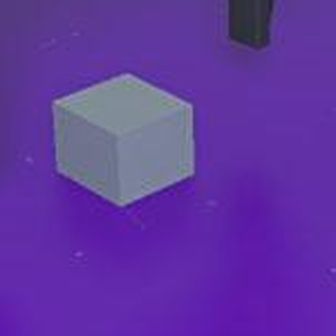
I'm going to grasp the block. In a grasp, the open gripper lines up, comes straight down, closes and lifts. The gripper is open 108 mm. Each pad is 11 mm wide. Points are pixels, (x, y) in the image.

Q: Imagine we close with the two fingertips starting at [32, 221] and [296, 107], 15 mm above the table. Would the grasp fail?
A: Yes
